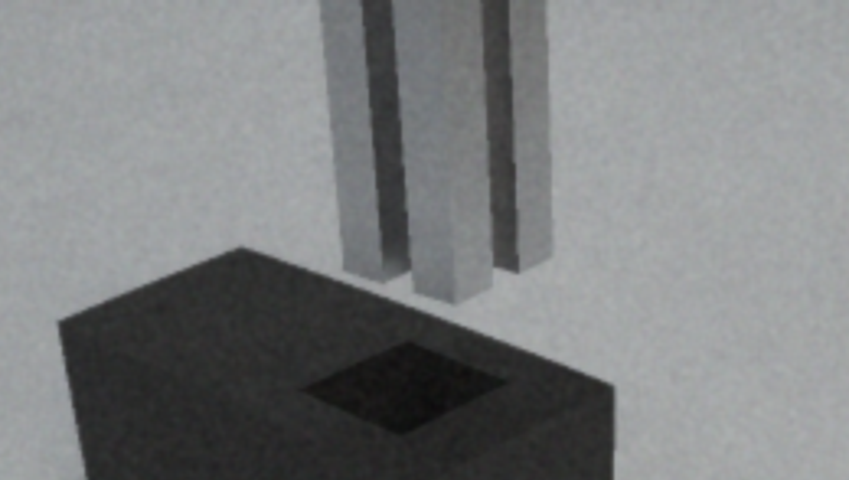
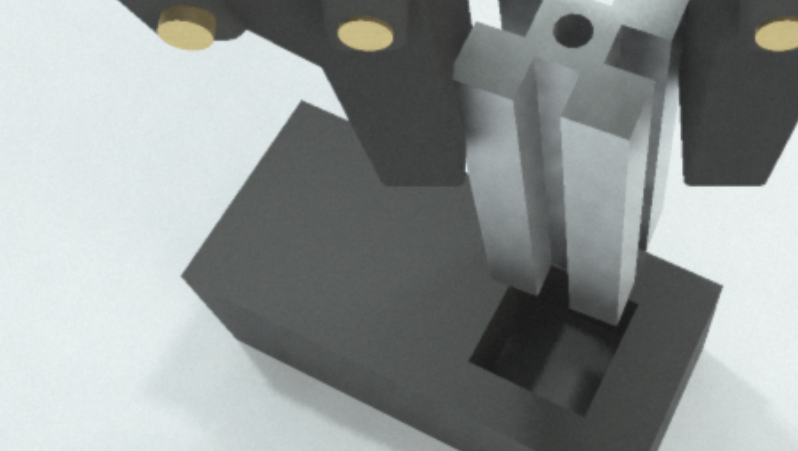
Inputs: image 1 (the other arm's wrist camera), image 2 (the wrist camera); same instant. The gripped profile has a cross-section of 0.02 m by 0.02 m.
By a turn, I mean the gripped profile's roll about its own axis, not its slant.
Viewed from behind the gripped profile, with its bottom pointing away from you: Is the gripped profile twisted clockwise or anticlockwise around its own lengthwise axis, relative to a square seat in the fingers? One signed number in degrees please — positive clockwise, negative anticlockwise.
22
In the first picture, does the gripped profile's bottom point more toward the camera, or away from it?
Away
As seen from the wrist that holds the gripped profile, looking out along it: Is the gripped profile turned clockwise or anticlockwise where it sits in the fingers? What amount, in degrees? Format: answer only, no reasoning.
22° clockwise
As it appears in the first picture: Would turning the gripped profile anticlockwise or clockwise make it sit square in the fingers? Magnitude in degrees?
22° anticlockwise
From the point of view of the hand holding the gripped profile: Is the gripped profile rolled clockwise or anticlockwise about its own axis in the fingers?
Clockwise
